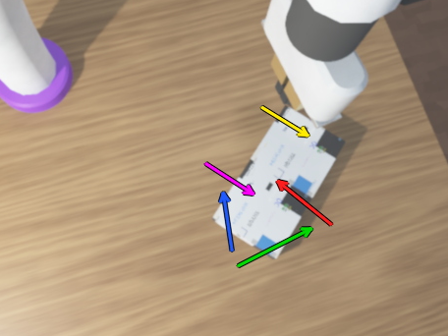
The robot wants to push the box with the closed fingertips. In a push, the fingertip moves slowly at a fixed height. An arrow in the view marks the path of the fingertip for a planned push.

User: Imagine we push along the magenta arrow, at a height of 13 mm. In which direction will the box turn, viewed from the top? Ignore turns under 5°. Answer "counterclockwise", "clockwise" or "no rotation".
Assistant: counterclockwise
